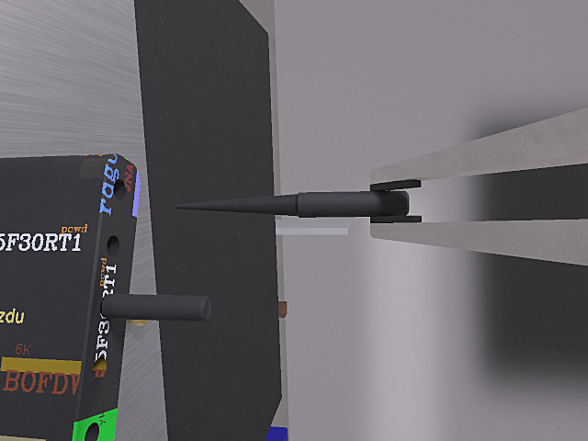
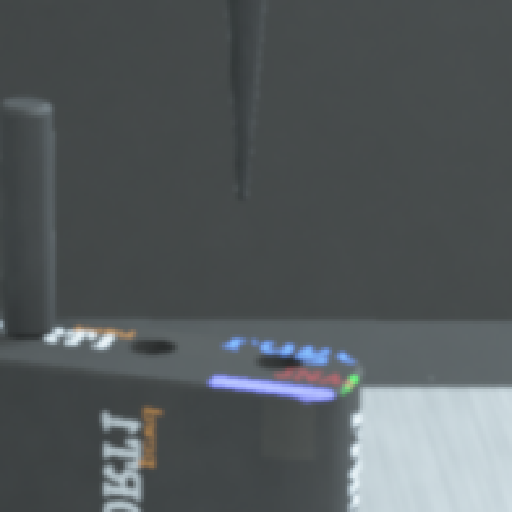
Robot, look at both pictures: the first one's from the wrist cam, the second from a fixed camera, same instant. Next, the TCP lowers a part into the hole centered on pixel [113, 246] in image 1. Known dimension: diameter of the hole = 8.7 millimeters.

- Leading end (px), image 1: (176, 206)
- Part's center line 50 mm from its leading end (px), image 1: (308, 204)
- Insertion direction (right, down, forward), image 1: [-0.98, 0.01, 0.18]
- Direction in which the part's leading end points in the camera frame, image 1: [-1.00, 0.01, 0.09]
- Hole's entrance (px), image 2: (152, 346)
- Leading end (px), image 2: (242, 199)
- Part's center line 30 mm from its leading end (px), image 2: (245, 24)
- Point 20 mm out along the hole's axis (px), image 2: (152, 235)
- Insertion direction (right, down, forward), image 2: [-0.03, 0.91, 0.42]
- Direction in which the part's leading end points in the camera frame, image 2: [-0.03, 0.87, 0.50]
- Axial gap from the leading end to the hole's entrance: 26.9 mm
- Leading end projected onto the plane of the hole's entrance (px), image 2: (239, 350)
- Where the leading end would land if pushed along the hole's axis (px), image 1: (112, 207)
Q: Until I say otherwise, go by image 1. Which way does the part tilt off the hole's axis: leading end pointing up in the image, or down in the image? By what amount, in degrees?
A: 0°
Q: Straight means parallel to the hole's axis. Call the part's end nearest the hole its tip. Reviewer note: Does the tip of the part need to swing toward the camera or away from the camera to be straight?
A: The tip needs to swing 5° away from the camera.
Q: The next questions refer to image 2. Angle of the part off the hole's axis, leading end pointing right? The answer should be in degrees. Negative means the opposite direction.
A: 0
